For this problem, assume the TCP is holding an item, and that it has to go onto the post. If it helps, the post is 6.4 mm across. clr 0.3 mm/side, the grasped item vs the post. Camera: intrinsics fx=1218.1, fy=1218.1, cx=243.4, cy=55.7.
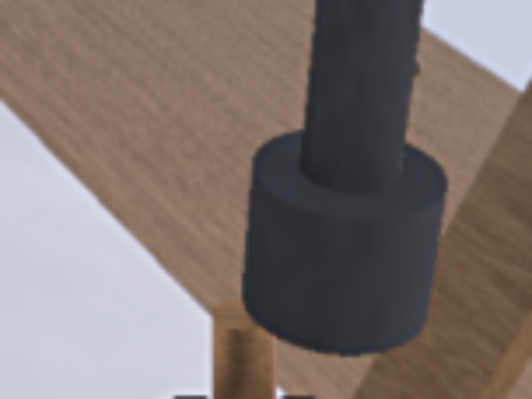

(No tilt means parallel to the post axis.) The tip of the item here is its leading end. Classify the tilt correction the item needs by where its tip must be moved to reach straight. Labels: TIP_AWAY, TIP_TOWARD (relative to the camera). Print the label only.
TIP_TOWARD

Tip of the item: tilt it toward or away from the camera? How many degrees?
Toward, 7°

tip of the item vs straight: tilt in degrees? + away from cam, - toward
+7°

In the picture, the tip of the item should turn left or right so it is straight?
right

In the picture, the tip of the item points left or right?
left

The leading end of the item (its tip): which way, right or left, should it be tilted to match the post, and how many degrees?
Right, 4°

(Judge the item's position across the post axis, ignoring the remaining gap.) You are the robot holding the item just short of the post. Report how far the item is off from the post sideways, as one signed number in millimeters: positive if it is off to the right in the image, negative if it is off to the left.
+9 mm

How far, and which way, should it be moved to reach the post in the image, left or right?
9 mm left

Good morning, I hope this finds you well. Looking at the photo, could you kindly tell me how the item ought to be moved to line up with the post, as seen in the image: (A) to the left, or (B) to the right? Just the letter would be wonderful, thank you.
A
